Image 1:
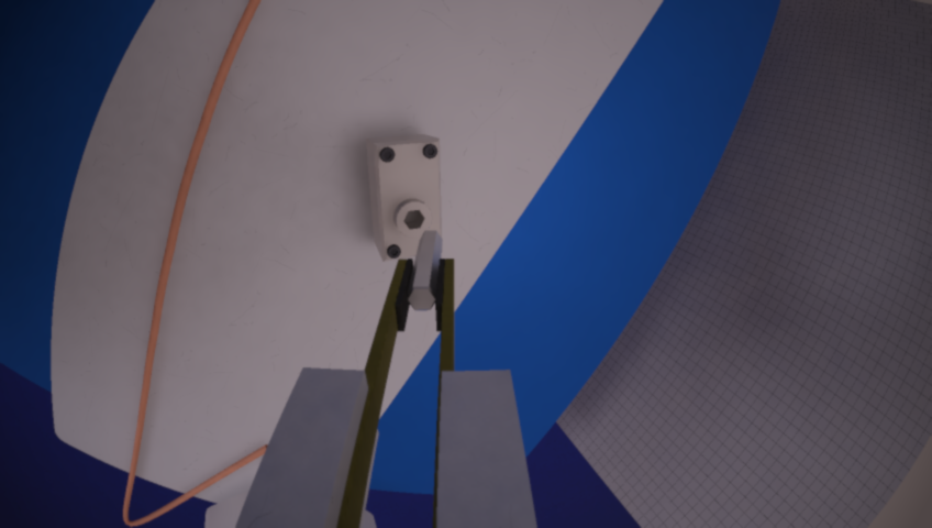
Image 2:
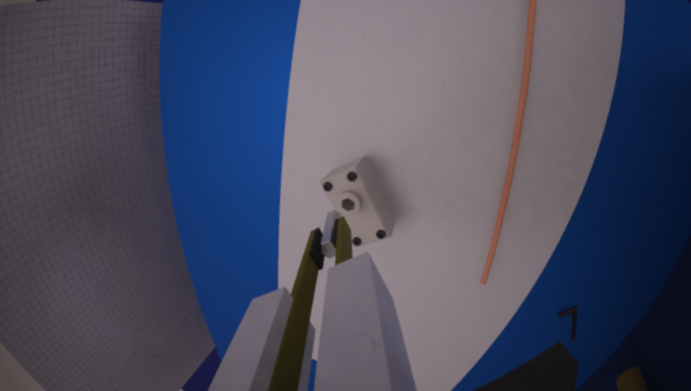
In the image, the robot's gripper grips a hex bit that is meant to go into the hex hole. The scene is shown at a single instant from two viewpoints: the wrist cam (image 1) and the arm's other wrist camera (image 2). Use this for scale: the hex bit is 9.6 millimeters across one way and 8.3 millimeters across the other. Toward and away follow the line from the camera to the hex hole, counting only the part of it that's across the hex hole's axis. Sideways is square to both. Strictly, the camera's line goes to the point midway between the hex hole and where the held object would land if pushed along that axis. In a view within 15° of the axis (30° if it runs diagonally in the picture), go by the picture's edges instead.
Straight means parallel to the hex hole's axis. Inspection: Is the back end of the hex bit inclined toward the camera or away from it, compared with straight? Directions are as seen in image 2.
The back end is inclined 18° toward the camera.

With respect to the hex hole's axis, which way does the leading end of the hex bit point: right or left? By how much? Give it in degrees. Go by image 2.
9° left

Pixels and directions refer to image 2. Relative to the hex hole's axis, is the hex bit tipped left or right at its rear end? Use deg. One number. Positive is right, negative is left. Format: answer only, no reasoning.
9
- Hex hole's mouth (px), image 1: (414,219)
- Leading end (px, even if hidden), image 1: (431,239)
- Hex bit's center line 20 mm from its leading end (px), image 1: (427,259)
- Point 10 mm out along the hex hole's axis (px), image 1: (419,226)
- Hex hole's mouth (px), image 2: (348,204)
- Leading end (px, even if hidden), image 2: (333,216)
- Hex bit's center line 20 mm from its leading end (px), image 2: (332,227)
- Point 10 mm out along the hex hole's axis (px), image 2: (343,211)
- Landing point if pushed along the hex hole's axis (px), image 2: (344,202)
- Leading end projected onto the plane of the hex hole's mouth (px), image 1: (417,224)

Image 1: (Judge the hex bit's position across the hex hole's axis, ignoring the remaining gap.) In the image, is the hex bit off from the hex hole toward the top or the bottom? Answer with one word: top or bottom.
bottom

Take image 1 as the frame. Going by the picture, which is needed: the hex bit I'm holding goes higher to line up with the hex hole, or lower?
higher
